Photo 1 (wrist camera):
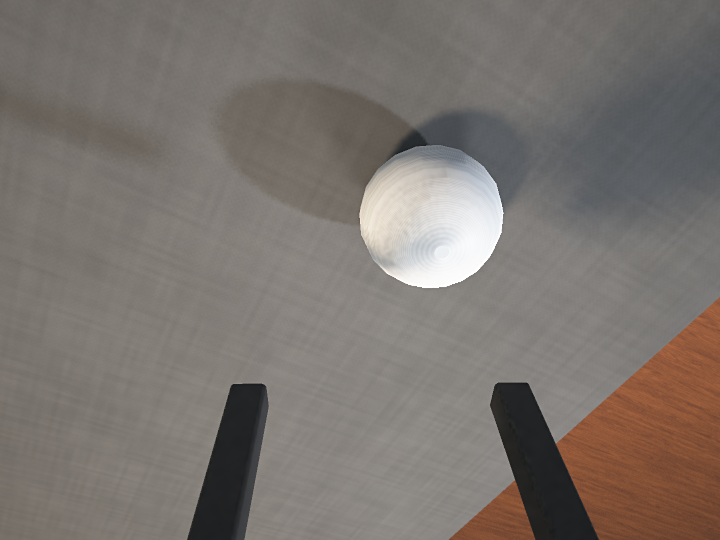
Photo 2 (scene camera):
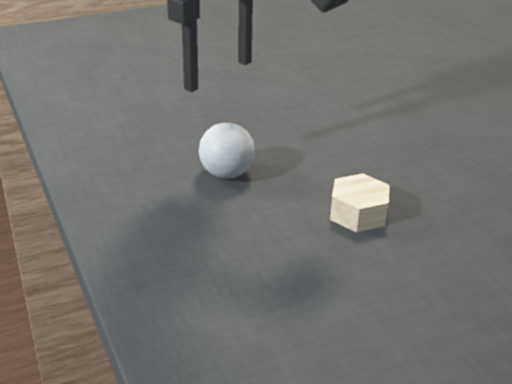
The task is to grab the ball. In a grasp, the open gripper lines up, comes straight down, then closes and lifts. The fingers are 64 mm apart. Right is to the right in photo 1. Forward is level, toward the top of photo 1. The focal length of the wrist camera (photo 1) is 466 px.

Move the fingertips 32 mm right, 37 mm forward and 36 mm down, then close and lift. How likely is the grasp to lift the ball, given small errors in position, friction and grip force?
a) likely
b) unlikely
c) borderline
b

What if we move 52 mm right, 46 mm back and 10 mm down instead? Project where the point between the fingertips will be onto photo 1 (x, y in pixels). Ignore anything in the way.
[521, 462]

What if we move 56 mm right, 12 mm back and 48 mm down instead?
[515, 322]
